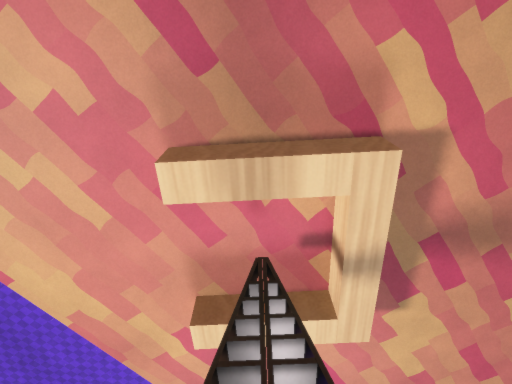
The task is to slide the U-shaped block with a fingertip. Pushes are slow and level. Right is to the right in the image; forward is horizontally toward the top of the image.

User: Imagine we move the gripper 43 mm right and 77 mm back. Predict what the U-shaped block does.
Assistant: It slides, and turns counterclockwise by about 10° (seen from above).
